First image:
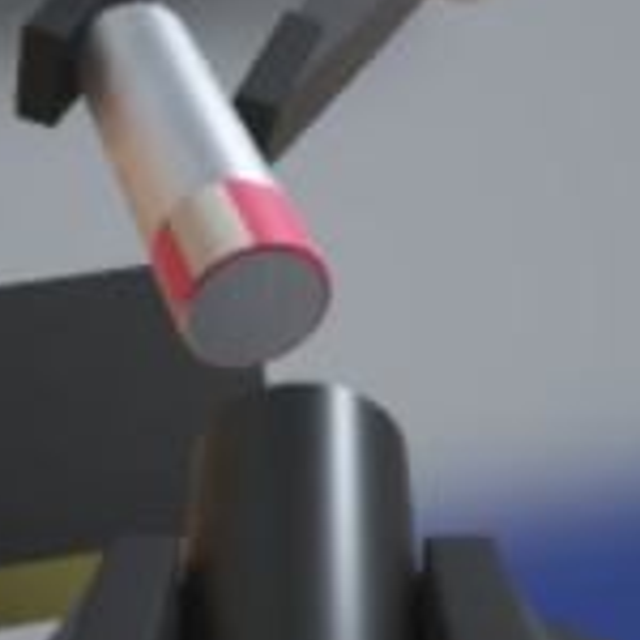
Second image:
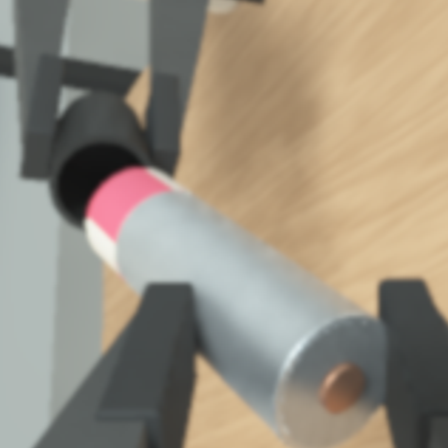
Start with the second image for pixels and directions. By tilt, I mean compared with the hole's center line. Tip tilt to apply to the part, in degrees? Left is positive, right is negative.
-19.5°
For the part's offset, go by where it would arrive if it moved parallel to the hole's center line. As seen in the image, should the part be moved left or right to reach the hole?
Left
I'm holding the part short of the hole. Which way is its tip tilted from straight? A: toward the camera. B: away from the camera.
A
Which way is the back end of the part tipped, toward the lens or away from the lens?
Away from the lens
